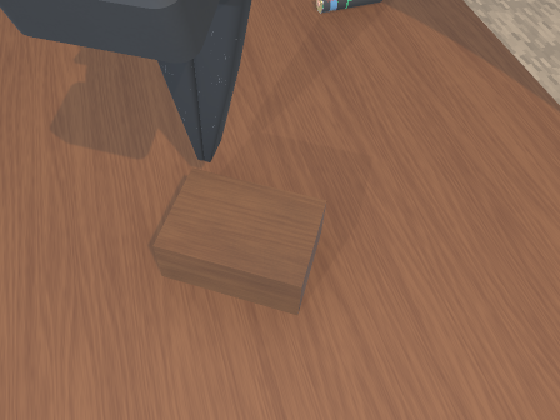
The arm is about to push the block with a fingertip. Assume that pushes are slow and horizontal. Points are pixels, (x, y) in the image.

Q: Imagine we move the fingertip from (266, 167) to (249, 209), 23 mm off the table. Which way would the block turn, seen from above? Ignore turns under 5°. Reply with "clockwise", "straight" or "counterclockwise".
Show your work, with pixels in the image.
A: In the image, it goes mostly down.
The center of mass is at (242, 238). Projected to the push's height, it's at (242, 229).
The push's line passes through the center of mass.
Pushing down, through the center of mass, slides it with almost no turn.
Answer: straight
